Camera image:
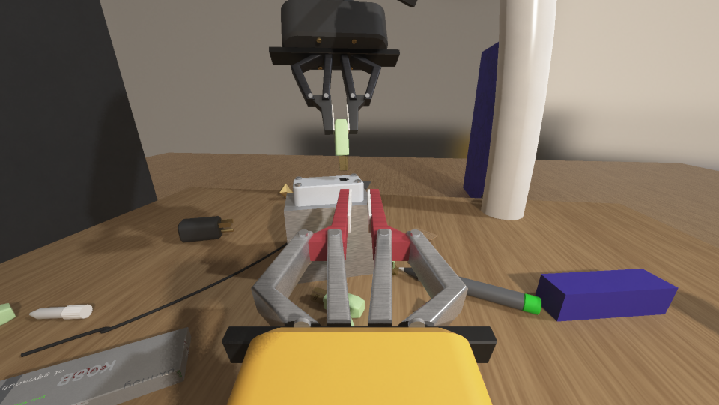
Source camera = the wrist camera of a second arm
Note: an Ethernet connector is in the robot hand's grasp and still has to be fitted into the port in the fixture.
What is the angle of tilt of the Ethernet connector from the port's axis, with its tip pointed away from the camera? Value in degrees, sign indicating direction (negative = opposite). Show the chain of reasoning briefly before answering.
If it were straight, the Ethernet connector would be seen about 77° from end-on
It's seen about 88° from end-on
Its tail end leans 88 - 77 = 11° farther from the camera, so its tip points closer to the camera
Answer: -11
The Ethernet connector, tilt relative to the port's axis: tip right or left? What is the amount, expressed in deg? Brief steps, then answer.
Tip at (342, 170)
30 mm back along its center line: (341, 140)
If it were straight, that would be at (341, 140)
The difference has a component of 0.5 px left
At about 1.01 px/mm, that's 0.5 / 1.01 = 0.5 mm
Its tail end leans asin(0.5 / 30) = 1° that way, so its tip points right
Answer: Right, 1°
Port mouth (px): (343, 179)
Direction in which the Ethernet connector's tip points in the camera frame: [0.03, 0.99, 0.15]
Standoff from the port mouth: 9.2 mm
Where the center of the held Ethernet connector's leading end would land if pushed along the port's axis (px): (342, 179)
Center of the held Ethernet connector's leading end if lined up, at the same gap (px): (342, 170)
